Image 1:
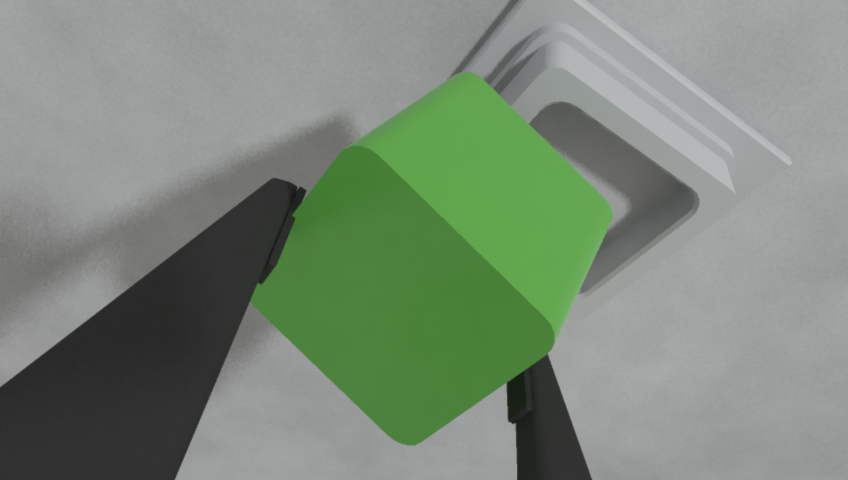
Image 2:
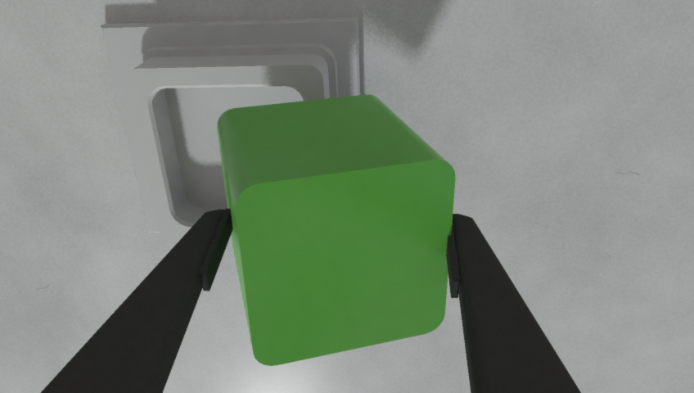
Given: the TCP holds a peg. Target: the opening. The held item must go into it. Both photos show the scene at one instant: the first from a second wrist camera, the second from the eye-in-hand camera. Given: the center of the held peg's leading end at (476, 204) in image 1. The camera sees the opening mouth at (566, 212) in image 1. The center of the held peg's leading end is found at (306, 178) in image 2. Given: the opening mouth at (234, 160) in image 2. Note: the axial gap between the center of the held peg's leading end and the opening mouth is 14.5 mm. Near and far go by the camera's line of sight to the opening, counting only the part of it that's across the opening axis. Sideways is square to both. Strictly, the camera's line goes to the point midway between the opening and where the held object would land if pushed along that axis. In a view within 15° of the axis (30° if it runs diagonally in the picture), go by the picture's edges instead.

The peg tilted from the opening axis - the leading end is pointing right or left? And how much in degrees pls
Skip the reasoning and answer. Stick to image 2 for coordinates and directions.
18° left
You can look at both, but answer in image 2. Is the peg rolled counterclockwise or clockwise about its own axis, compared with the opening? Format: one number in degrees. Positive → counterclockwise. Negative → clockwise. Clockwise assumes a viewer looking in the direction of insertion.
-1
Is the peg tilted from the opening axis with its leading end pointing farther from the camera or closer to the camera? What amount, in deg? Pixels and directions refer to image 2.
9° farther
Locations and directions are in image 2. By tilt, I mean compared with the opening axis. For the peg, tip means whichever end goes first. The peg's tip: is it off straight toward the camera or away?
Away, by 9°.
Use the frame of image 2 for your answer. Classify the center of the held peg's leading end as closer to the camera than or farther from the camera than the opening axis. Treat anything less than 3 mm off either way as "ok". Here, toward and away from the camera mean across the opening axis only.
Closer
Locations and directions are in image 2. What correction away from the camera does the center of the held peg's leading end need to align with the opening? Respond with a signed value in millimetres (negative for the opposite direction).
11.8
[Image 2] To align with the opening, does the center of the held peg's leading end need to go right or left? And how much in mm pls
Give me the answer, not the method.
19.0 mm left
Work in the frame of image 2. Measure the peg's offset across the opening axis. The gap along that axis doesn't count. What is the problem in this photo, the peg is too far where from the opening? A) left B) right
B
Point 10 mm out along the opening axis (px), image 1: (566, 241)
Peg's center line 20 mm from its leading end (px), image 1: (437, 250)
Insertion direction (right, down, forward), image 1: [0.14, -0.65, 0.74]
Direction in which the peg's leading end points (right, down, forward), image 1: [0.41, -0.44, 0.80]
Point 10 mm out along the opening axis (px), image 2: (224, 176)
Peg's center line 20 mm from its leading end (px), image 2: (325, 216)
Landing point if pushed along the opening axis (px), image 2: (313, 155)
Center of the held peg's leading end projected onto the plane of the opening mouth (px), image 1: (482, 163)
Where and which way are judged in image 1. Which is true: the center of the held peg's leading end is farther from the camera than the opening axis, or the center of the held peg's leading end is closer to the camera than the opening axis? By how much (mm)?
12.2 mm closer
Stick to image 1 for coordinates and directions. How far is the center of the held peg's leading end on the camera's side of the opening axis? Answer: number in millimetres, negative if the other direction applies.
12.2
